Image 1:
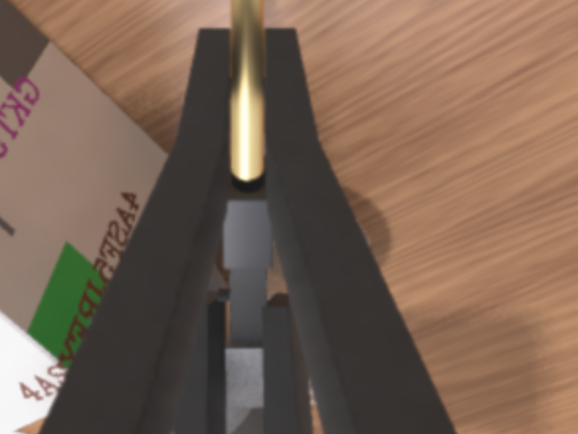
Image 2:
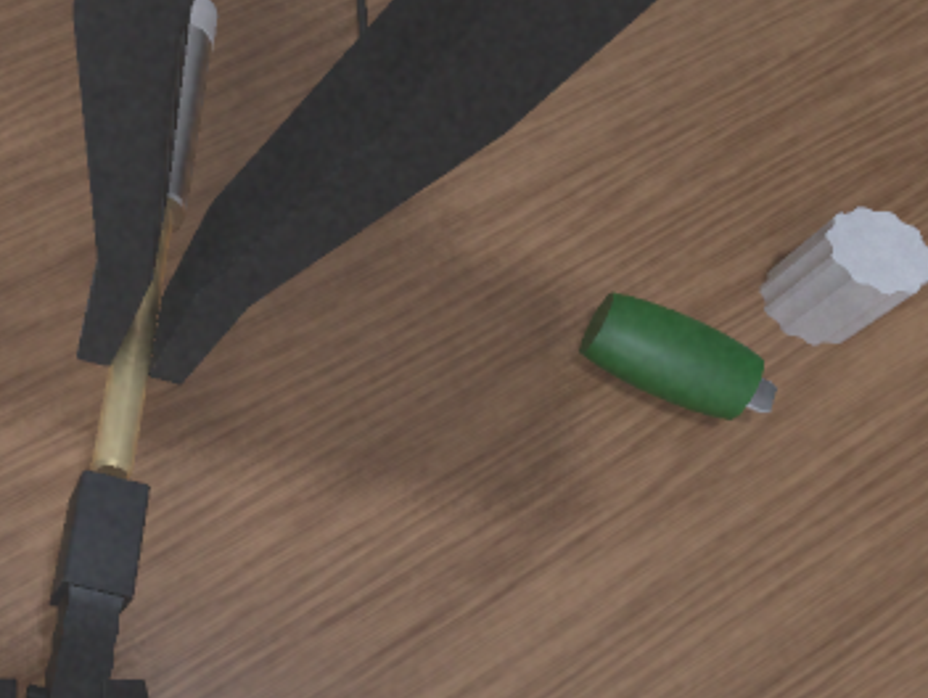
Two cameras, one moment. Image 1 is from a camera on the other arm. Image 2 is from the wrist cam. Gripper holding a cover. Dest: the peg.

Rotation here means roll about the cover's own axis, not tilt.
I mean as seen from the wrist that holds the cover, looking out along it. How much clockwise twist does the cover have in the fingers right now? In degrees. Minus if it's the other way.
10
